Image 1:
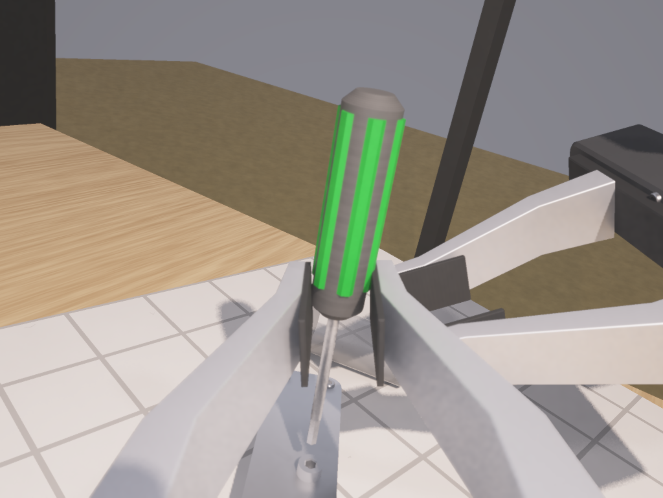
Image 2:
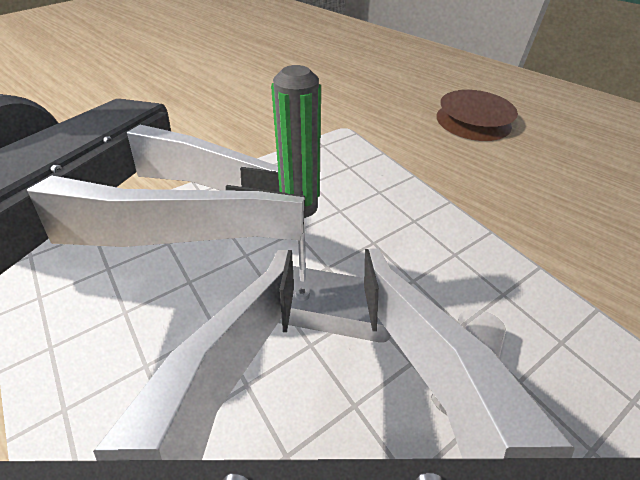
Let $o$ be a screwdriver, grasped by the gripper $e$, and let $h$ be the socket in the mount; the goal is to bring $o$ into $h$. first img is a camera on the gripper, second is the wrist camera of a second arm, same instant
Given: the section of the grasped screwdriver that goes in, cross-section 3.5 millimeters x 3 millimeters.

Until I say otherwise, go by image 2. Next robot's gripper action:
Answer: Roll the screwdriver 2° clockwise, as seen from its top. Move the screwdriver 1 mm left and 1 mm closer to the camera. Then guide it straight in.
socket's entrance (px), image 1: [310, 463]
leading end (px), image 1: [311, 441]
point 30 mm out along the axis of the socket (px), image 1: [327, 390]
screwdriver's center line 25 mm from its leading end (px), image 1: [322, 379]
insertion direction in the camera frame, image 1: [-0.19, 0.90, 0.40]
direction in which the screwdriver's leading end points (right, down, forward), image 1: [-0.15, 0.90, 0.41]
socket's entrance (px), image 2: [302, 290]
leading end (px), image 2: [302, 279]
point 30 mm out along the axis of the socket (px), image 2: [301, 256]
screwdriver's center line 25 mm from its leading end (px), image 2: [301, 248]
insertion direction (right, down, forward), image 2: [-0.02, 0.67, 0.74]
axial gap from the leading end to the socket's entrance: 9 mm
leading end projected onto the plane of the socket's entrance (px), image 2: [303, 288]
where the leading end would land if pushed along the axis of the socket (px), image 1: [306, 462]
